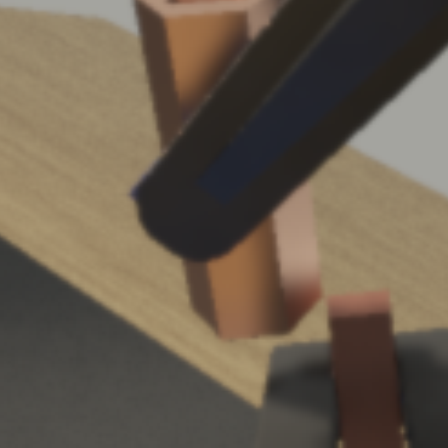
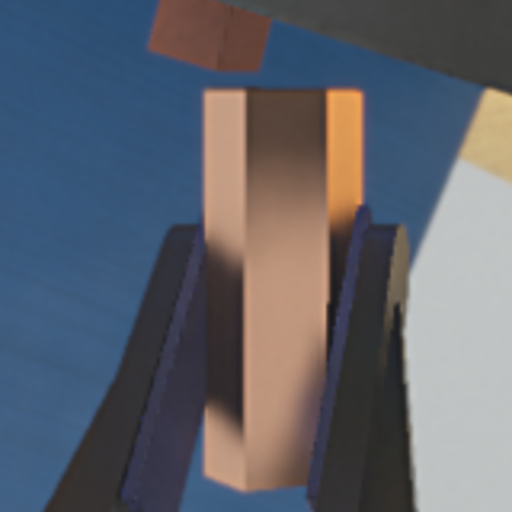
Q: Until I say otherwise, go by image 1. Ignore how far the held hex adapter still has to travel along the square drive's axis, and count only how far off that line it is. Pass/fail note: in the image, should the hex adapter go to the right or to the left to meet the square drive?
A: To the right
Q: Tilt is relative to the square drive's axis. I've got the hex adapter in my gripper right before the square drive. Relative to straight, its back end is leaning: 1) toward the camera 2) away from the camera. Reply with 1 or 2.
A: 1
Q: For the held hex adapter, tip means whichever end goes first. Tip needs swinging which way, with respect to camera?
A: Toward the camera.
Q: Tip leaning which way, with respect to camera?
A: Away from the camera.
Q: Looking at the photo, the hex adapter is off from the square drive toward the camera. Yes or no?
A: Yes
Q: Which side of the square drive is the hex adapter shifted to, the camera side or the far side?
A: The camera side, 1.5 mm.
